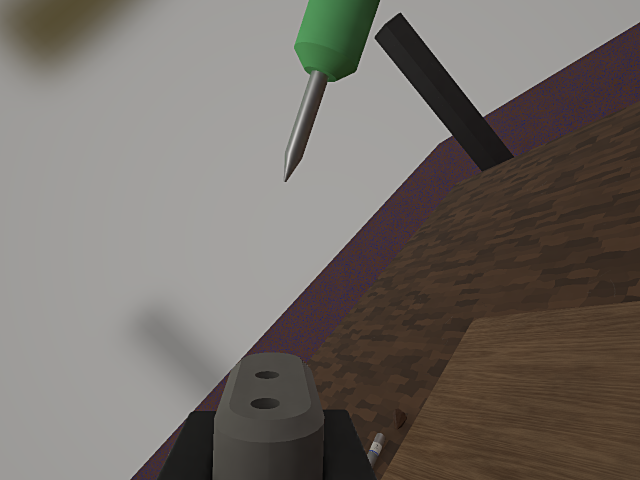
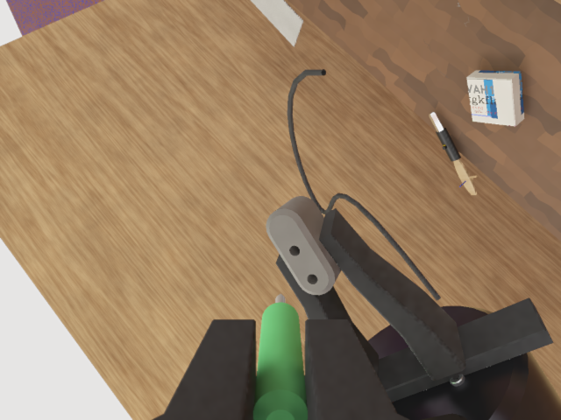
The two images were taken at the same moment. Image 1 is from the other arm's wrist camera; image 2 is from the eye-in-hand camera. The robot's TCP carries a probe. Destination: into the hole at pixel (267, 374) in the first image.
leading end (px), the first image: (284, 181)
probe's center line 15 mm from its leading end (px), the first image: (322, 68)
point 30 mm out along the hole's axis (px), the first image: (273, 159)
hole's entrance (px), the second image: (294, 250)
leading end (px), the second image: (280, 294)
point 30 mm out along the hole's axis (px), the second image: (261, 287)
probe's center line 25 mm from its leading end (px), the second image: (280, 337)
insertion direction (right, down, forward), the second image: [0.30, -0.23, 0.93]
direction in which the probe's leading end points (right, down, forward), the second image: [0.00, -0.18, 0.98]
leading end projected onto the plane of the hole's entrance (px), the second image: (306, 261)
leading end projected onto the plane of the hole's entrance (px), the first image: (278, 385)
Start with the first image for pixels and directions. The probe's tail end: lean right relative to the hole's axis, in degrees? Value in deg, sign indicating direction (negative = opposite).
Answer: 16
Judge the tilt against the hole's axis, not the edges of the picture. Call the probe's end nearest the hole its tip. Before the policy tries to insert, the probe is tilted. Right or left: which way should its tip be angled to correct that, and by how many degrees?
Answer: Right, 16 degrees
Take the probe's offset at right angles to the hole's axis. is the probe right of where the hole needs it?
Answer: yes
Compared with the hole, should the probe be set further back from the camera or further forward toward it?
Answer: Further back
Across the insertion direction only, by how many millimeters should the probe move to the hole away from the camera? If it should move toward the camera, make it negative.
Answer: +4.5 mm
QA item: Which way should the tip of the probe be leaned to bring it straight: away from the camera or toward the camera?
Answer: The tip should be leaned 7° toward the camera.
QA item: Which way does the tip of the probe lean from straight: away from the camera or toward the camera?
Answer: The tip leans 7° away from the camera.
